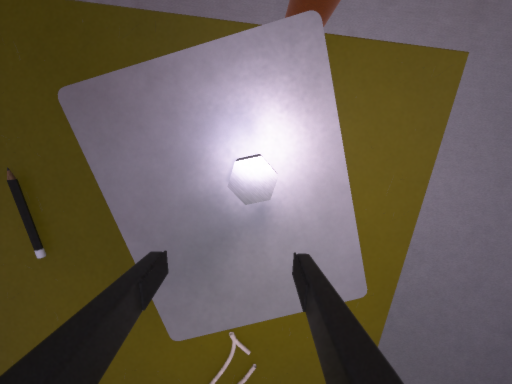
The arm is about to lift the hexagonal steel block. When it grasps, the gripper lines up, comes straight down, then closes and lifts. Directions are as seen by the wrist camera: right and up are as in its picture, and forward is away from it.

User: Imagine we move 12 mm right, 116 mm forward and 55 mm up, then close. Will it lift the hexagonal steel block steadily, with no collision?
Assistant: Yes

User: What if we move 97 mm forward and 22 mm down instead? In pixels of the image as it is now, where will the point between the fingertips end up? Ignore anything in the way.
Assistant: (242, 251)

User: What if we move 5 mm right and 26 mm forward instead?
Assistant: (243, 249)

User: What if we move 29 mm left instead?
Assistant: (175, 262)

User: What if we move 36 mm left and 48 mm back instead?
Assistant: (88, 317)
